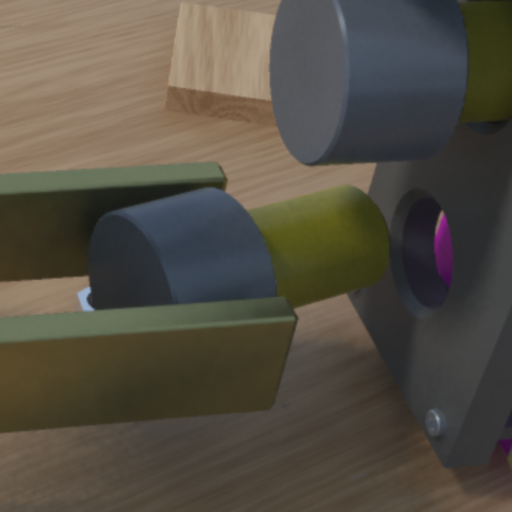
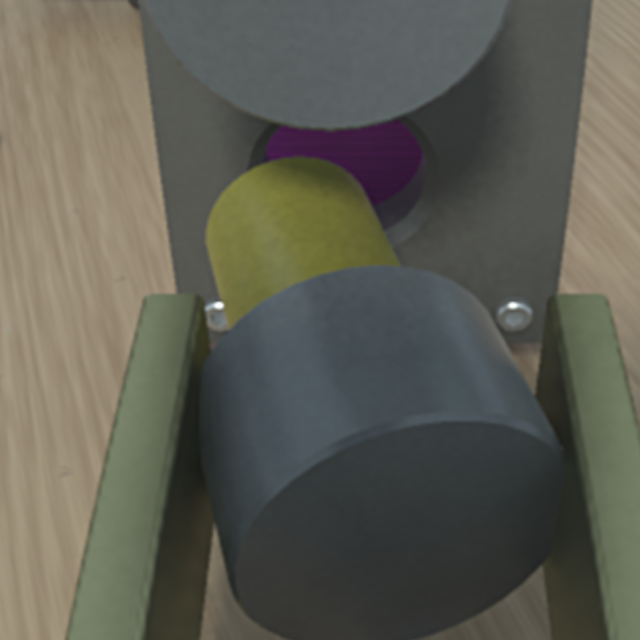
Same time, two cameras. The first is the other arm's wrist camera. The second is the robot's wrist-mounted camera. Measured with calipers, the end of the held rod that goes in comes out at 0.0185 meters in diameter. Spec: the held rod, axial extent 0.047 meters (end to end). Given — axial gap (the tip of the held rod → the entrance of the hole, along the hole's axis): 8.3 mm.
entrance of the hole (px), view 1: (419, 253)
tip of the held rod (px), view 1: (361, 234)
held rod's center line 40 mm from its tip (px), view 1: (167, 288)
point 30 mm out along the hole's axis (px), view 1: (254, 264)
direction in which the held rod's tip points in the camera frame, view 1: [0.91, -0.24, 0.34]
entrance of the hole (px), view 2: (343, 180)
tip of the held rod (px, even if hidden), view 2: (286, 221)
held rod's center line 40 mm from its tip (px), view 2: (384, 484)
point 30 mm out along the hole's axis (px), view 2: (336, 352)
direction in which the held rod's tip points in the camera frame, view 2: [-0.27, -0.61, 0.74]
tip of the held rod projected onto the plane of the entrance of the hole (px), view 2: (290, 180)
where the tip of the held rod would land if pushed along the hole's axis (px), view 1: (405, 231)
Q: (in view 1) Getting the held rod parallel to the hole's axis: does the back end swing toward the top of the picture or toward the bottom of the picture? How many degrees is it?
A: up, 10°
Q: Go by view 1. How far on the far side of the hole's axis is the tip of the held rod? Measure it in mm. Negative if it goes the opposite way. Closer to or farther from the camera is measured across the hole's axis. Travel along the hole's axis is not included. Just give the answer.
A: 5
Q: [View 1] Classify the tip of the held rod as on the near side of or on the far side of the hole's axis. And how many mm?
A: far side, 5 mm
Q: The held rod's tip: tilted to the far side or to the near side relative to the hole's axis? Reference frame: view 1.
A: far side
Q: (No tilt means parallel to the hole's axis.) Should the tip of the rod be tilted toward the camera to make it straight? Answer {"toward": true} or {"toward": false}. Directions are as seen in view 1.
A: {"toward": true}
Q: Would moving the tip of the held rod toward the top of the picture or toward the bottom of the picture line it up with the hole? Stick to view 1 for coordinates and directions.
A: down
